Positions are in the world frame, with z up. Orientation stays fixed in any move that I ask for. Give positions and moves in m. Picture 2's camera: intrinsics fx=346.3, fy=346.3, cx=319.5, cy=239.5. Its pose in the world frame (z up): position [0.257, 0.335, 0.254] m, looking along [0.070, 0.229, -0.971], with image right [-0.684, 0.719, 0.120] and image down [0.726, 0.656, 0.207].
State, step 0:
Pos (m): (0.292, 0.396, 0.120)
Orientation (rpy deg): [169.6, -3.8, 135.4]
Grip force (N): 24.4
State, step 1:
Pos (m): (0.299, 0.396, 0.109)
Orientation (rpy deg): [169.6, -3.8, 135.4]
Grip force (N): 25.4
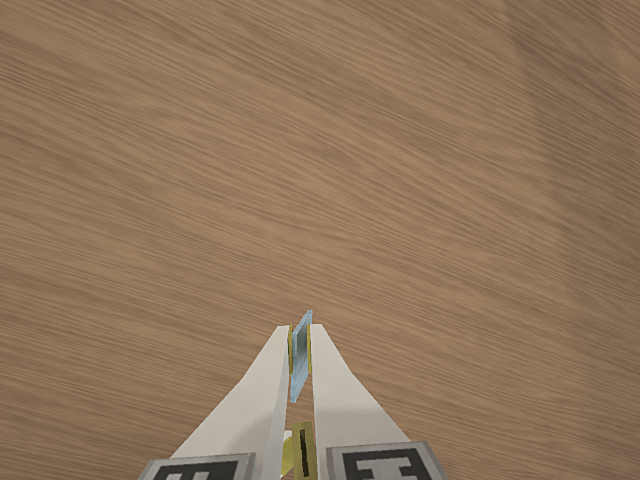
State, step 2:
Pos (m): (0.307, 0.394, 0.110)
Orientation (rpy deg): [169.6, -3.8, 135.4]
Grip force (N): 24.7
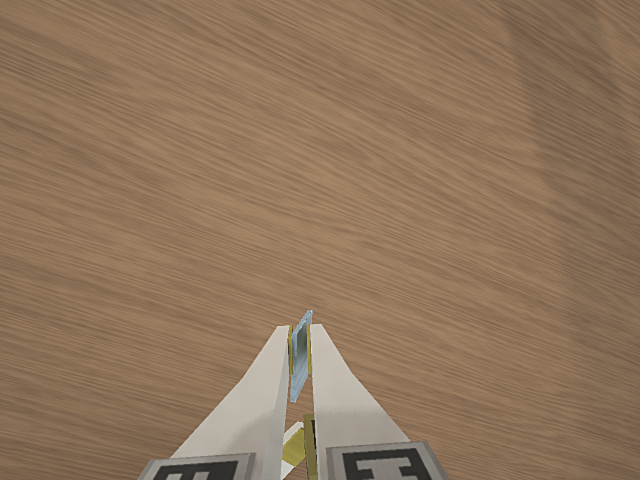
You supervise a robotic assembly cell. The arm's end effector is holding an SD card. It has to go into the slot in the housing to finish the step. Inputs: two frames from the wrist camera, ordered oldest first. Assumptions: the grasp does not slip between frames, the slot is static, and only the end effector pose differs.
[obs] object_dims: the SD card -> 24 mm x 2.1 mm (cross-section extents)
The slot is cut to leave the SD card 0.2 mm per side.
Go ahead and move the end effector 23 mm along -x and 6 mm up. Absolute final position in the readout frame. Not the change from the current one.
(0.284, 0.394, 0.116)
